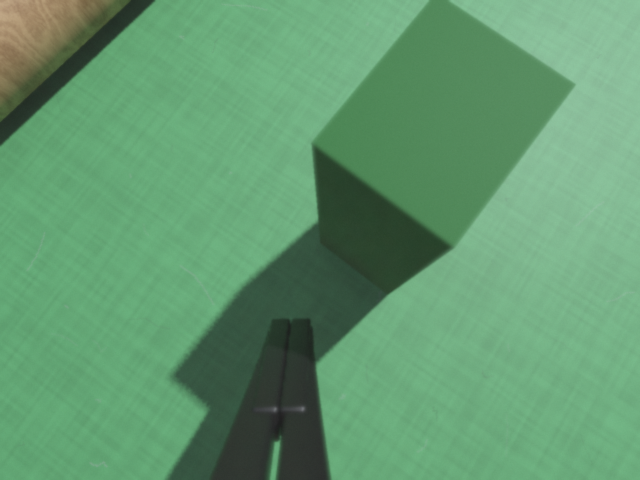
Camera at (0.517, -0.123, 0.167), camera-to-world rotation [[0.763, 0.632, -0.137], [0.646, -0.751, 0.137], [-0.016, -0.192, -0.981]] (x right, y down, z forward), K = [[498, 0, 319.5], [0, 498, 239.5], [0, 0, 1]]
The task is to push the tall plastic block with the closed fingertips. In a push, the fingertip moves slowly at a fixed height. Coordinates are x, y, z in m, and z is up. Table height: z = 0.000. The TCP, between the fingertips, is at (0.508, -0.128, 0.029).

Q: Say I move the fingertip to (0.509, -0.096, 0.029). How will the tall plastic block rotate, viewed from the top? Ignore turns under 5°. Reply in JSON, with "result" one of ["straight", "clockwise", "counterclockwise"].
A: {"result": "straight"}

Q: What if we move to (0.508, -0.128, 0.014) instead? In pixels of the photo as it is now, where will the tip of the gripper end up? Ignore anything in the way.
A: (295, 331)

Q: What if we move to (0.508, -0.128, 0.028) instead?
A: (291, 331)

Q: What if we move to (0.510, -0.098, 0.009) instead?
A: (362, 263)
